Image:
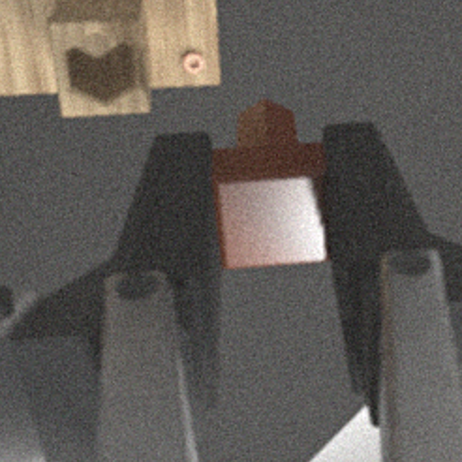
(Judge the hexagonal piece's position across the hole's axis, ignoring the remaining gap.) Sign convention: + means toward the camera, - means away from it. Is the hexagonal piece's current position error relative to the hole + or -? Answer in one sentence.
The error is -.
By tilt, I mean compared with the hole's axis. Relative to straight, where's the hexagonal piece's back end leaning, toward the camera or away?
It's leaning away from the camera.
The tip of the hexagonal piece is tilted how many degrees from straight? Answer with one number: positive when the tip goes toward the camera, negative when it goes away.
+5°
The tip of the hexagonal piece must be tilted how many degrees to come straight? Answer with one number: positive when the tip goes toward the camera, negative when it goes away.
-5°
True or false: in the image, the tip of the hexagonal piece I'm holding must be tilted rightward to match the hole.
False
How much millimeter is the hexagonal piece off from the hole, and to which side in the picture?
28.3 mm to the right
